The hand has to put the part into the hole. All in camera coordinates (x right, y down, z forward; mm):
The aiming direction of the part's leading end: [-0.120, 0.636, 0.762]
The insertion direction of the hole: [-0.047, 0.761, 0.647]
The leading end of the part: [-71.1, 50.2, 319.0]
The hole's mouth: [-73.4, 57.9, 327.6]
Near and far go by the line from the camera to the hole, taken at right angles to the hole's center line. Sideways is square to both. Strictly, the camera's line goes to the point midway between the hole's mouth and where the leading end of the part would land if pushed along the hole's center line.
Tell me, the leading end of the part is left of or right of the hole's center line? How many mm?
right, 1.3 mm
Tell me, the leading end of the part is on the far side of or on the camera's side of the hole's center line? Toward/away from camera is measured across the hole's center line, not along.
camera's side
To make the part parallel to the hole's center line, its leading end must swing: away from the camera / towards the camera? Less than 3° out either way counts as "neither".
towards
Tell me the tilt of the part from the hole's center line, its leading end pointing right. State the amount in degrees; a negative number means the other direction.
-1
